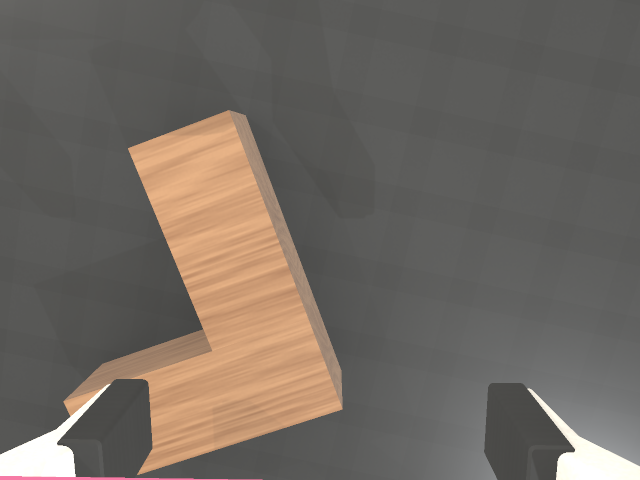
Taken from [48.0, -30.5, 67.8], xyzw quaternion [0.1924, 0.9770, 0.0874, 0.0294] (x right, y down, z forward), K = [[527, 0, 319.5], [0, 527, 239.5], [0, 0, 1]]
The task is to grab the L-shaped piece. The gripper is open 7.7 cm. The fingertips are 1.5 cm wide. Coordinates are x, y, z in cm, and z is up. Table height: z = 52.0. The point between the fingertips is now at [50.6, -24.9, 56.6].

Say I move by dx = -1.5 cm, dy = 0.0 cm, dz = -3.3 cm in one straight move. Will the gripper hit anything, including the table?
Yes
